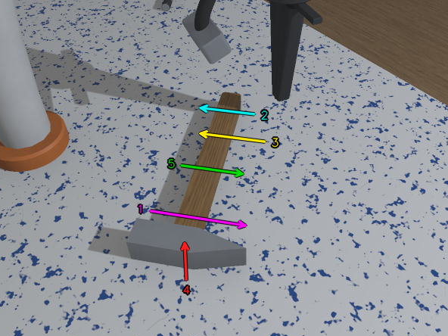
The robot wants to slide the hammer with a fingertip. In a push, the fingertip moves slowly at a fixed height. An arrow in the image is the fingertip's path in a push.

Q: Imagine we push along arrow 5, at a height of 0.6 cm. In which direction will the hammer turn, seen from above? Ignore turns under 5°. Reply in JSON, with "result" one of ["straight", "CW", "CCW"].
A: {"result": "CW"}
